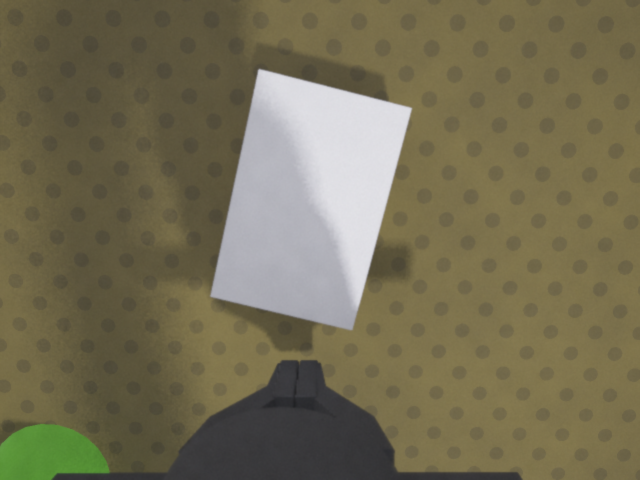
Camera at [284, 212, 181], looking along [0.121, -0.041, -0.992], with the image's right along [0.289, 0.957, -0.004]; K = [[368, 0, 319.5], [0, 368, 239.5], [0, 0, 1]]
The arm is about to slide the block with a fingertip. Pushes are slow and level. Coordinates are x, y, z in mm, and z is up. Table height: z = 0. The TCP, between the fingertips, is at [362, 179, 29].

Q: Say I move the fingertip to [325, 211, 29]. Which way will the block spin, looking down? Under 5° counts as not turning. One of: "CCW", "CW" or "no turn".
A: CCW
